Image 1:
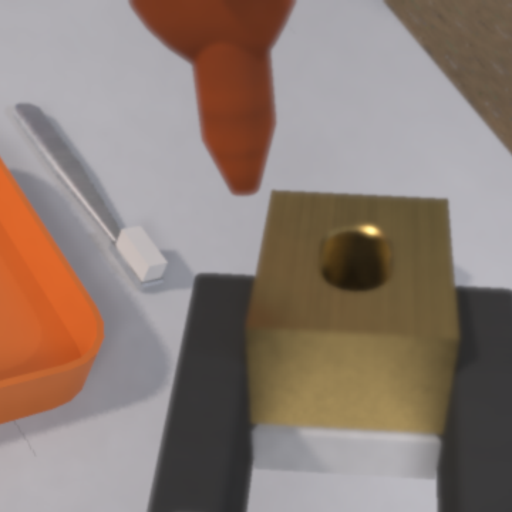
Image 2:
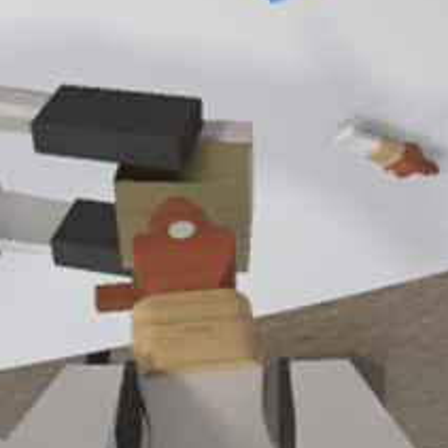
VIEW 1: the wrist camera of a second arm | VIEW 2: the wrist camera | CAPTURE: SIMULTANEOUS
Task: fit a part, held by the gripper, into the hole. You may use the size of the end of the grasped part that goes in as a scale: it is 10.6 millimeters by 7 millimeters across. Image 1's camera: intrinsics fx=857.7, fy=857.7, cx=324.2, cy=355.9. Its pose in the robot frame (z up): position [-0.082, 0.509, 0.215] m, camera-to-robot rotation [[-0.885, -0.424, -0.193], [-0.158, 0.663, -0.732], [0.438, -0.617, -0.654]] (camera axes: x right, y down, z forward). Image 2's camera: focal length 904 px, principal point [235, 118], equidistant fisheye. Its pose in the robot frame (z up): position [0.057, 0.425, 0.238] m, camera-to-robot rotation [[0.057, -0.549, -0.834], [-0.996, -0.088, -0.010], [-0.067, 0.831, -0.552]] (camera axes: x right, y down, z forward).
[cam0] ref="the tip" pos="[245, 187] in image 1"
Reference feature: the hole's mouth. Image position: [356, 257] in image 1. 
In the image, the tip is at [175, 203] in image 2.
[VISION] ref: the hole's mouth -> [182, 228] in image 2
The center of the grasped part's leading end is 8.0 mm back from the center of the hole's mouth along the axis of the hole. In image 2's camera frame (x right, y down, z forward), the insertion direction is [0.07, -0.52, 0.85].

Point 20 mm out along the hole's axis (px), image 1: [365, 87]
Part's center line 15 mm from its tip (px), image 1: [230, 38]
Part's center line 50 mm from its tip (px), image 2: [203, 402]
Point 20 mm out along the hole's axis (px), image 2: [169, 299]
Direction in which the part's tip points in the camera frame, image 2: [-0.13, -0.44, 0.89]
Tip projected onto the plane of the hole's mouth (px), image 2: [180, 177]
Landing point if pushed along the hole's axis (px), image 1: [249, 249]

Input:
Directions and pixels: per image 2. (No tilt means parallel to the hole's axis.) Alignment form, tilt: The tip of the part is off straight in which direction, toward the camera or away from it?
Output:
The tip is off straight by 7° away from the camera.

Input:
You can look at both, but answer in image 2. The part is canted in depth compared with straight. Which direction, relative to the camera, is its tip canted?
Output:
Away from the camera

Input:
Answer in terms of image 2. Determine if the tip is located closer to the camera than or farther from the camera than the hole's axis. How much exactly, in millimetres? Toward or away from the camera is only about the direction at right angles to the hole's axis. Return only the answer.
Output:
Closer, 11.8 mm

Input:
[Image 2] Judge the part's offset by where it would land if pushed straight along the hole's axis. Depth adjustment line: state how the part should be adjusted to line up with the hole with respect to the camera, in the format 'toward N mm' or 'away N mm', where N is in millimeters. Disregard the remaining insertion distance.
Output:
away 11.8 mm

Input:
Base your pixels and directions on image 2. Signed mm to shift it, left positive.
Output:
-2.0 mm

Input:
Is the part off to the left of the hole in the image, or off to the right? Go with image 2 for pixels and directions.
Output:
It's off to the left.

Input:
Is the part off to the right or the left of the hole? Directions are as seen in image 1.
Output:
It's off to the left.
